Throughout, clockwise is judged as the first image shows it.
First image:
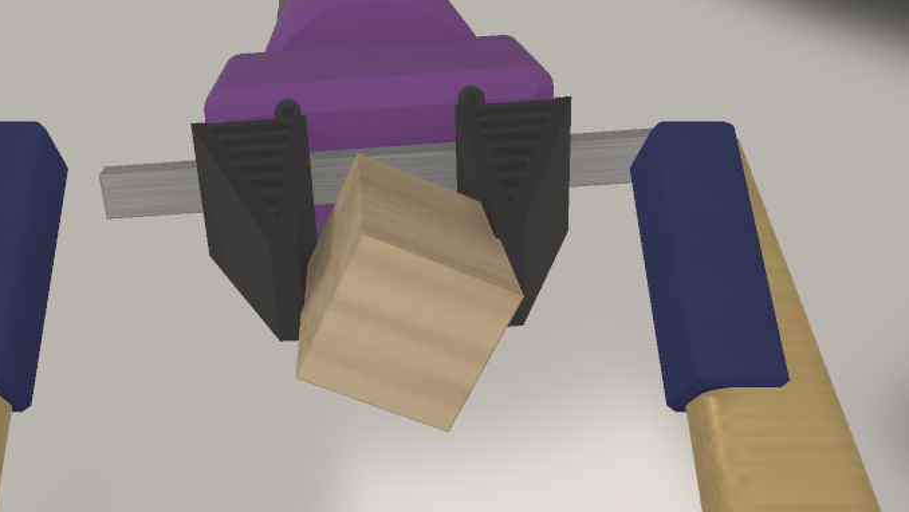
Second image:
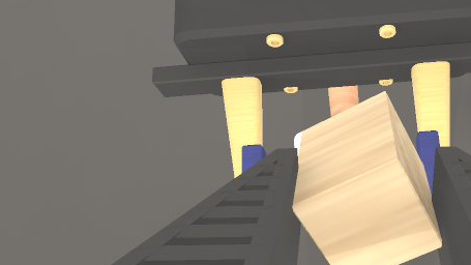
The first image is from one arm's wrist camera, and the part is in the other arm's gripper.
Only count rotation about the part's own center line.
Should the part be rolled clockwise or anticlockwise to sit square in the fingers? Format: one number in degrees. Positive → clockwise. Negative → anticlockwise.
-27
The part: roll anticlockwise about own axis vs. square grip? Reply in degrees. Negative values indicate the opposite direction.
-27
